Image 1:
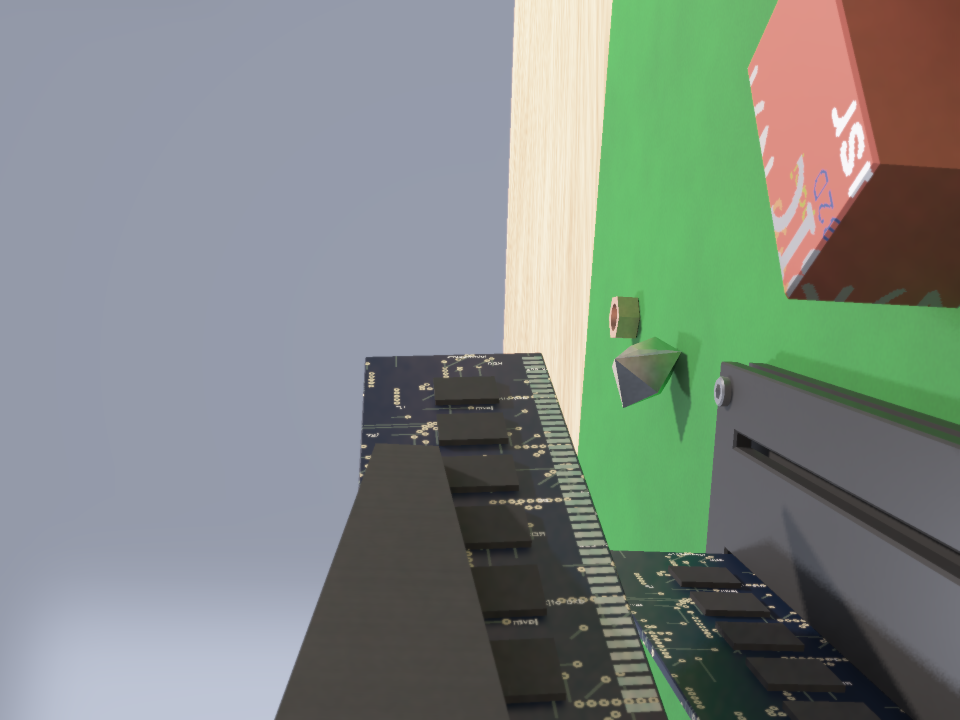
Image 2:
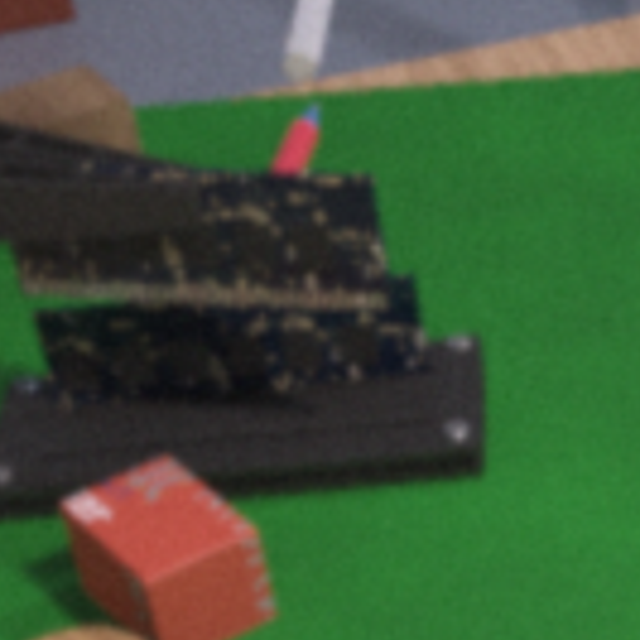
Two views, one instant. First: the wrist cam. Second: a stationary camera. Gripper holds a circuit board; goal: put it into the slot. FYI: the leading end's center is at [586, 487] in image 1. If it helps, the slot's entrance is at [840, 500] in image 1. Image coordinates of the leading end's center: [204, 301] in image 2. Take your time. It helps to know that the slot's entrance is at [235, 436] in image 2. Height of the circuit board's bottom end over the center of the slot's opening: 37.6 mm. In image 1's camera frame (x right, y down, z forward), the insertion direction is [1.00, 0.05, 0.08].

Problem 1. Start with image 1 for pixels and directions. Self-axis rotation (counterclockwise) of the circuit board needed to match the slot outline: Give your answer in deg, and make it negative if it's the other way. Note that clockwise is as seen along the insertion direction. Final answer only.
17
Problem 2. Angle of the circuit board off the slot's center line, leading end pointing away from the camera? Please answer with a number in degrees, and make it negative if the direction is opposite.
-1
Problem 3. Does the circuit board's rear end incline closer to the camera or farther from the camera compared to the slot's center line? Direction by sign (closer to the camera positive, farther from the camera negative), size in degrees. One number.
-1
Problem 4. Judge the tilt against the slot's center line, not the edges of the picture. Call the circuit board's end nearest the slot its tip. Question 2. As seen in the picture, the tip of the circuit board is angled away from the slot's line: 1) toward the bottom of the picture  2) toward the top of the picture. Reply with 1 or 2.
2
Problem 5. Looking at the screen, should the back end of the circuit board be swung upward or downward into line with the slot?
upward
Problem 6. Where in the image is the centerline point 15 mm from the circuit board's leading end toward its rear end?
[482, 491]
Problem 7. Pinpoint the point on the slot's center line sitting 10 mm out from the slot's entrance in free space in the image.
[773, 497]
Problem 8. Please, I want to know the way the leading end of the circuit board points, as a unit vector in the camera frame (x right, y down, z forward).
[1.00, -0.02, 0.08]
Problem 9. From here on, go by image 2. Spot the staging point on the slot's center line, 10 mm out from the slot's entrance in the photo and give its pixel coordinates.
[227, 401]
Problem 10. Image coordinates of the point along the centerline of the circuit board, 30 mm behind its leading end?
[178, 180]
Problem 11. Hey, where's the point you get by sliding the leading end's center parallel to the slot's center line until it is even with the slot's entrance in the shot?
[236, 437]
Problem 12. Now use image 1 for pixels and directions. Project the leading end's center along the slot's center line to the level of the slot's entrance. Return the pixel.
[839, 496]
